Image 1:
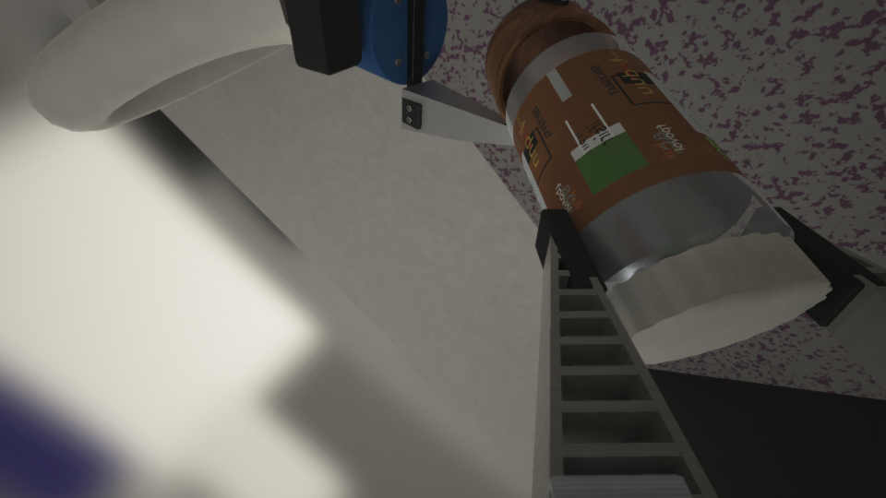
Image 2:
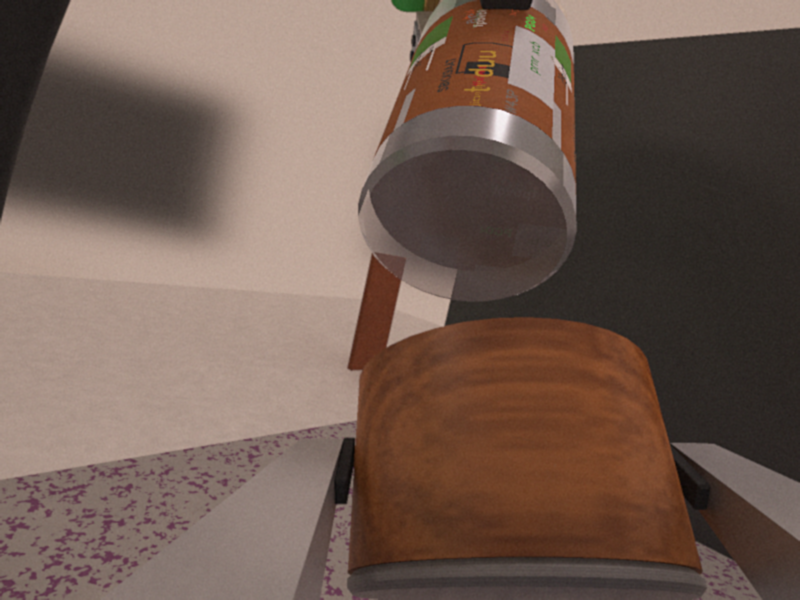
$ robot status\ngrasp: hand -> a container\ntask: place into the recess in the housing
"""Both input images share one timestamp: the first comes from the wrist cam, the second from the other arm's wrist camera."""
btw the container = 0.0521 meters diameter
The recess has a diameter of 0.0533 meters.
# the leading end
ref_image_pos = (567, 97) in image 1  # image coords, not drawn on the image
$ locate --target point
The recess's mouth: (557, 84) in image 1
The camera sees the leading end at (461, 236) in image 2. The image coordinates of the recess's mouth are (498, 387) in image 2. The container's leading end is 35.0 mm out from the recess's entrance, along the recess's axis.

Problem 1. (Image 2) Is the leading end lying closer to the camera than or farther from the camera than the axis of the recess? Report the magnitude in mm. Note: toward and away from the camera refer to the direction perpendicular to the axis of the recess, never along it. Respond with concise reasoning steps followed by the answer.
Image 2: leading end at (461, 236), recess at (498, 387)
Image 1: leading end at (567, 97), recess at (557, 84)
Let g be the gap along the axis, d the offset away from image 2's camera, and s the offset to the right in image 2
s ≈ -5.5 mm
In image 2 it looks 36.0 mm out along the axis: 0.92 g - 0.38 d - 0.01 s = 36.0
In image 1 it looks 6.5 mm out along the axis: 0.47 g + 0.76 d + 0.45 s = 6.5
Solving: g = 35.0 mm, d = -9.8 mm
Answer: Closer, 9.8 mm
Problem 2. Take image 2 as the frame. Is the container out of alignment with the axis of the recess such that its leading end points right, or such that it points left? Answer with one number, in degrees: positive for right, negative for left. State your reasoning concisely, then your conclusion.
Leading end at (461, 236)
50 mm back along its center line: (482, 121)
If it were straight, that would be at (453, 102)
The difference has a component of 27.9 px right
At about 3.44 px/mm, that's 27.9 / 3.44 = 8.1 mm
Its tail end leans asin(8.1 / 50) = 9° that way, so its leading end points left
Answer: -9
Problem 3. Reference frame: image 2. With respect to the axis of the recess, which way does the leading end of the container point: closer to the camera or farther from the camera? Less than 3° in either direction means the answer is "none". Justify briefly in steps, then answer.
Leading end at (461, 236)
50 mm back along its center line: (482, 121)
If it were straight, that would be at (453, 102)
The difference has a component of 20.5 px farther from the camera
At about 2.83 px/mm, that's 20.5 / 2.83 = 7.2 mm
Its tail end leans asin(7.2 / 50) = 8° that way, so its leading end points closer to the camera
Answer: Closer
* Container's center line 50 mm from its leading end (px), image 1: (621, 185)
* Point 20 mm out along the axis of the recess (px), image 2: (490, 308)
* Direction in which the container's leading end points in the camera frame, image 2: [-0.20, 0.76, -0.62]
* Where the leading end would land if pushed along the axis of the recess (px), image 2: (470, 370)
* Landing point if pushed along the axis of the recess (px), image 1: (544, 68)
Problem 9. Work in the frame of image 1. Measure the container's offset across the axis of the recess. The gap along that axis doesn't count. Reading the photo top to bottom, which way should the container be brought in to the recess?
Toward the bottom
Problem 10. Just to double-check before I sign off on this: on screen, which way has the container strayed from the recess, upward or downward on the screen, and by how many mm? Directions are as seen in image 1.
Upward, 7.6 mm
